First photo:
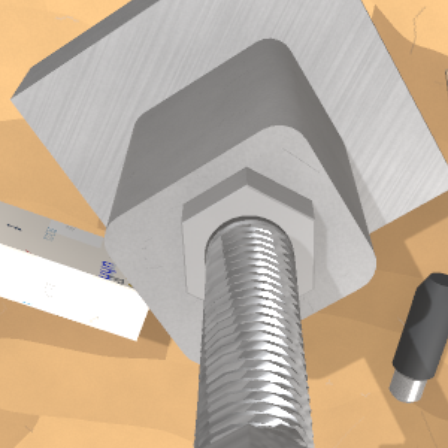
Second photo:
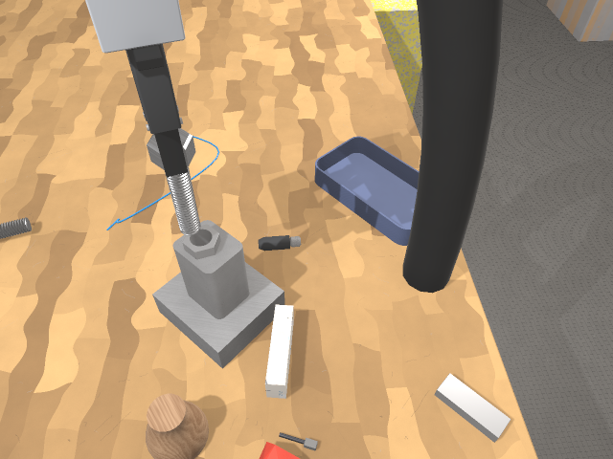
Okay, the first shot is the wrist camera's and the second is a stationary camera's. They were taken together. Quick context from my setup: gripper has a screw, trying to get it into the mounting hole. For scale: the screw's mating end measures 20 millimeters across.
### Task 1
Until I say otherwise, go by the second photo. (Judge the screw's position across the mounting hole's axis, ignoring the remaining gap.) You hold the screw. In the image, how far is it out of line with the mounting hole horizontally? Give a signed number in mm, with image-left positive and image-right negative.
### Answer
+7.3 mm
